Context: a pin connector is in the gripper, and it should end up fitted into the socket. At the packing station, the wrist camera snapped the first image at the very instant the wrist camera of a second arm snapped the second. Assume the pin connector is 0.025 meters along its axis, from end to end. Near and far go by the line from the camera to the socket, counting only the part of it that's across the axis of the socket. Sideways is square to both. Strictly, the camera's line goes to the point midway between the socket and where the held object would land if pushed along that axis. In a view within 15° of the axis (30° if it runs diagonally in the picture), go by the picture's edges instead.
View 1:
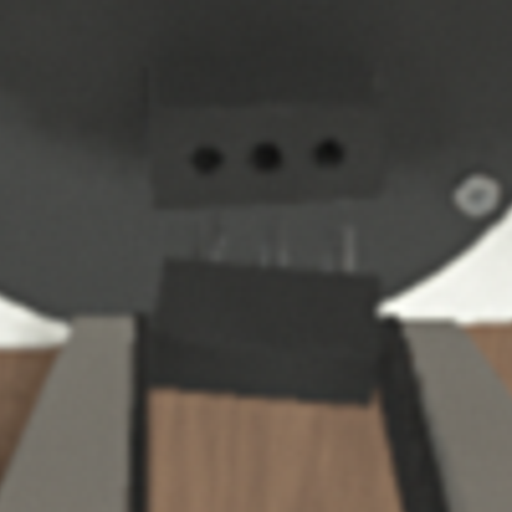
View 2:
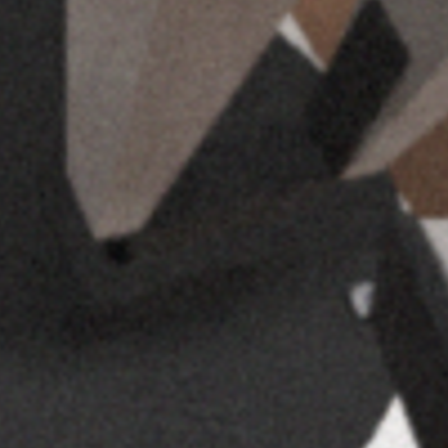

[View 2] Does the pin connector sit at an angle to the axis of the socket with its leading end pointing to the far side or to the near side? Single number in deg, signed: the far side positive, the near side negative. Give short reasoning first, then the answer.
If it were straight, the pin connector would be seen about 32° from end-on
It's seen about 22° from end-on
Its tail end leans 32 - 22 = 10° to the near side, so its leading end points to the far side
Answer: 10

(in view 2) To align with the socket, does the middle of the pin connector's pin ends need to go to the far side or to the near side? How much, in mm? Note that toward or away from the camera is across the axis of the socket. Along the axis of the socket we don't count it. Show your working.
View 2: leading end at [196, 234], socket at [165, 235]
View 1: leading end at [275, 226], socket at [267, 158]
Let g be the gap along the axis, d the offset away from view 2's camera, and s the offset to the right in view 2
s ≈ 3.9 mm
In view 2 it looks 2.1 mm out along the axis: 0.53 g + 0.85 d - 0.01 s = 2.1
In view 1 it looks 8.7 mm out along the axis: 0.51 g - 0.47 d + 0.72 s = 8.7
Solving: g = 8.8 mm, d = -3.0 mm
Answer: far side, 3.0 mm
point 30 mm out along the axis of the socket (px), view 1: [287, 297]
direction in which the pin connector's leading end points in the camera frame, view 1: [0.10, -0.63, 0.77]
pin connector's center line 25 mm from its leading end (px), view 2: [231, 172]
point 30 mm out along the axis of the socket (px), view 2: [217, 130]
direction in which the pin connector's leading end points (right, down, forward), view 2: [-0.04, 0.43, 0.90]
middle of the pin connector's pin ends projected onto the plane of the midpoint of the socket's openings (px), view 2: [182, 262]
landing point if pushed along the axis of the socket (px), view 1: [269, 190]
